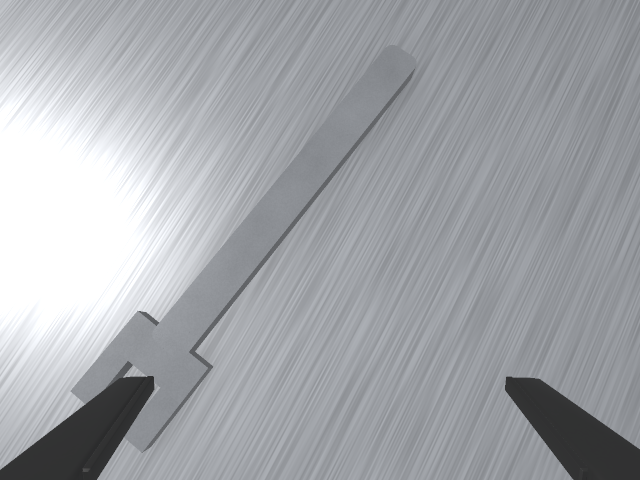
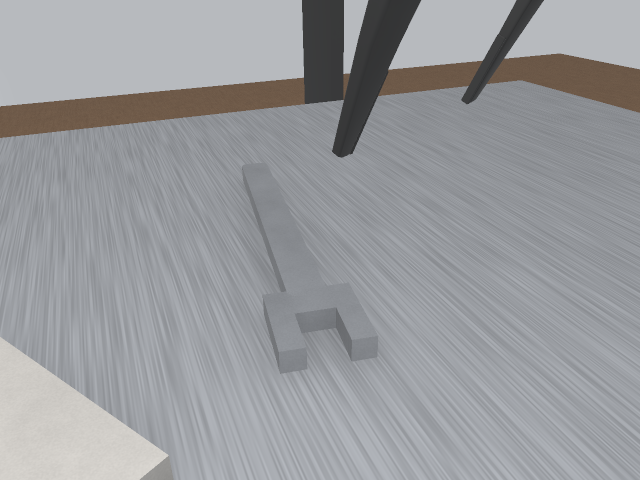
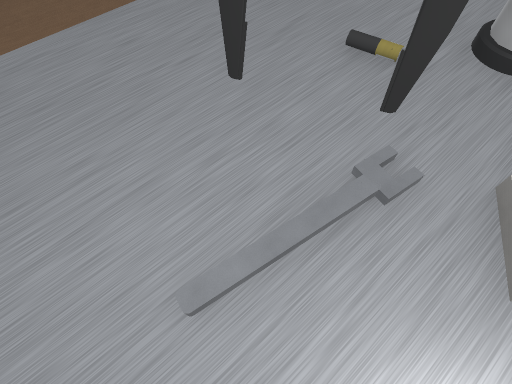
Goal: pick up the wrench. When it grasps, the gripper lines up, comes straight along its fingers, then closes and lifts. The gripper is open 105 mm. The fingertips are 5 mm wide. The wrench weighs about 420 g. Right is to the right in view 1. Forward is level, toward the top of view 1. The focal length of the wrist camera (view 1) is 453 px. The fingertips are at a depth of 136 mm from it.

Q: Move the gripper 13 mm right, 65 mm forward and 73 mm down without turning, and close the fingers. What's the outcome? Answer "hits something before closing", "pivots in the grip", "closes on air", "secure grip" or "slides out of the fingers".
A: hits something before closing

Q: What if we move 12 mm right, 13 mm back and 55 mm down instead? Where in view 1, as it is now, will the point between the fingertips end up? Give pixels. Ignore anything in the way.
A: (355, 403)

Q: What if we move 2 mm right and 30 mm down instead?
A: (333, 375)

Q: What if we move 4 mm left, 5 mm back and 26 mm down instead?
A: (316, 389)

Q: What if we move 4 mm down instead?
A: (330, 381)

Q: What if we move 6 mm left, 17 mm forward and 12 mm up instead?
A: (311, 321)

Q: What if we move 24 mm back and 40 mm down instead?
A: (326, 438)

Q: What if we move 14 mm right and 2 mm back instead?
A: (377, 388)
